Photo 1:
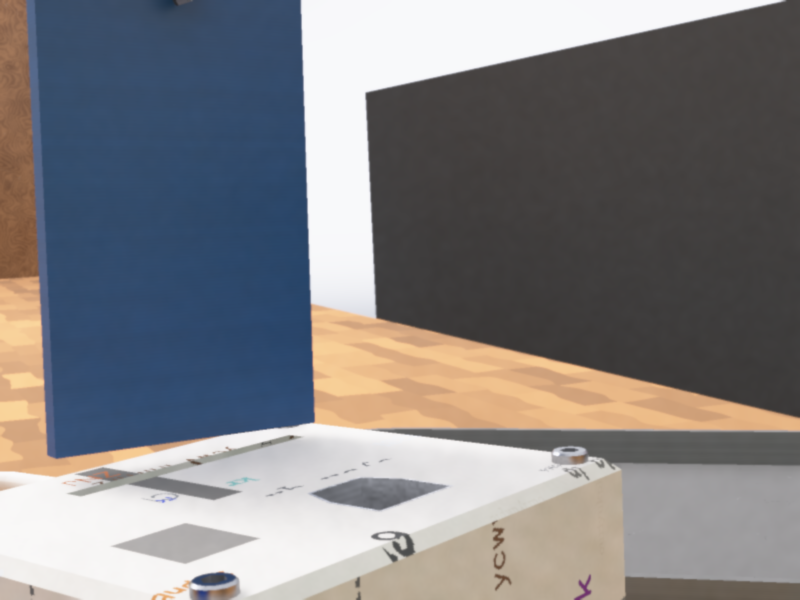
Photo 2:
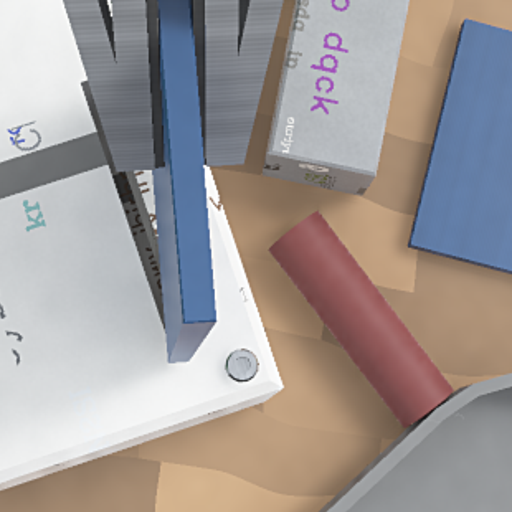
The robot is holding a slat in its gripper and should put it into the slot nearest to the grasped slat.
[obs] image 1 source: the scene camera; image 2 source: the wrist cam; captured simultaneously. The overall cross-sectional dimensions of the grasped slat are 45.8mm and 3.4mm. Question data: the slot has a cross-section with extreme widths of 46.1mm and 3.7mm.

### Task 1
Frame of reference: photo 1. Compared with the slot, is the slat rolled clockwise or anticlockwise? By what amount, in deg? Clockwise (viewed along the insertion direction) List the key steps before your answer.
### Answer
Across its tip, its midline runs from (51, 457) to (309, 422)
Matched to the slot, that would run from (70, 462) to (289, 419)
So it's rolled about 14° clockwise
Answer: clockwise, 14°

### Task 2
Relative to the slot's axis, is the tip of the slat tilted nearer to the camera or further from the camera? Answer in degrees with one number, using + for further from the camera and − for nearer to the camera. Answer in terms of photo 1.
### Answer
-2

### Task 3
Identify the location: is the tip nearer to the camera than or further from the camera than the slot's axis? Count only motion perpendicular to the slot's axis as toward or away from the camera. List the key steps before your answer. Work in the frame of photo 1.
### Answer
Tip at (189, 438), slot at (194, 462)
Gap along the axis ≈ 2.9 mm
Pushed straight in, it lands at (190, 456)
Its miss has a component of 6.4 px further from the camera
Scale that way ≈ 1.32 px/mm
Offset = 6.4 / 1.32 = 4.8 mm
Answer: further

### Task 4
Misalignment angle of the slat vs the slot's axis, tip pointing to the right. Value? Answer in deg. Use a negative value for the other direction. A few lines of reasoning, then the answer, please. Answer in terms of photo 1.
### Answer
Tip at (189, 438)
50 mm back along its center line: (176, 125)
If it were straight, that would be at (169, 125)
The difference has a component of 7.7 px to the right
At about 6.44 px/mm, that's 7.7 / 6.44 = 1.2 mm
Its back end leans asin(1.2 / 50) = 1° that way, so its tip points to the left
Answer: -1
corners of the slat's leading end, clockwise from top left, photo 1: (47, 456), (304, 421), (315, 423), (55, 459)
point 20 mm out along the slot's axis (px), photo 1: (186, 336)
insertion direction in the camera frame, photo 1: [0.05, 0.99, 0.10]
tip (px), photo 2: (166, 219)
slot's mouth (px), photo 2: (137, 215)
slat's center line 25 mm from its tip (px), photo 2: (169, 194)
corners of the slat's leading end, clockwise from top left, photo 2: (144, 75), (165, 74), (188, 362), (168, 363)
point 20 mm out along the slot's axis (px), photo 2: (134, 190)
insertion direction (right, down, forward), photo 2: [-0.08, -0.02, 1.00]
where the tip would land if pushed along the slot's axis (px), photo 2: (166, 223)

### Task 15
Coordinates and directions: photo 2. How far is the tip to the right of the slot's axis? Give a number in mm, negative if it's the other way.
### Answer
4.8
